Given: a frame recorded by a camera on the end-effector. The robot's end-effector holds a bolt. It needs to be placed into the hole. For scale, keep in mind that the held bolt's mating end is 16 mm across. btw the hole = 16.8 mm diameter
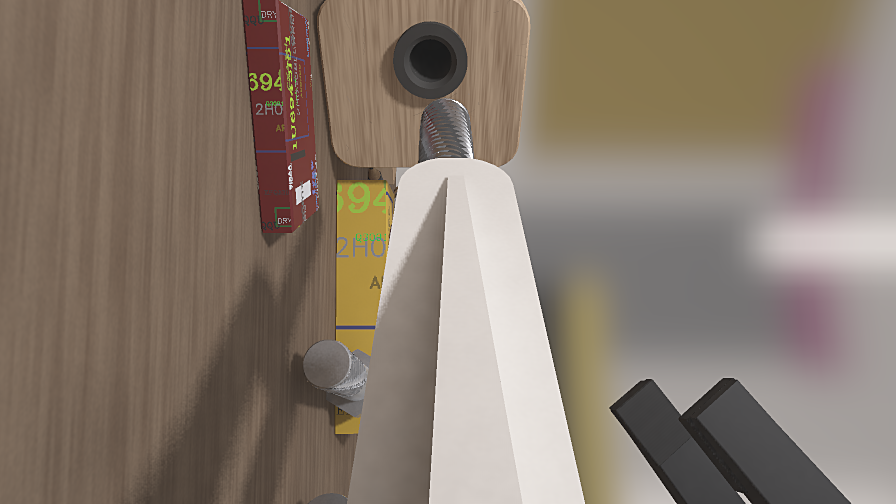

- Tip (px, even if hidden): [445, 120]
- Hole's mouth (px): [430, 62]
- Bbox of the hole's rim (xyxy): [409, 40, 451, 83]
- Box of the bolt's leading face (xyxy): [422, 99, 467, 141]
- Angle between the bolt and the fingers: 1°
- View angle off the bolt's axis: 25°
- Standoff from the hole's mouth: 5.17 cm
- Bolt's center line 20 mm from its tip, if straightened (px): [446, 148]
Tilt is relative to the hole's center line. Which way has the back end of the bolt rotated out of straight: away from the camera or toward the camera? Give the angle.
Away from the camera, 2°
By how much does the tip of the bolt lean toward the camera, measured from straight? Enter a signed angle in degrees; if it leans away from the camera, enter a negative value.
2°
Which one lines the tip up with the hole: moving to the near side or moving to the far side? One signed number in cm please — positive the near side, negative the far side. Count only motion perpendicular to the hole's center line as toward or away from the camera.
+0.24
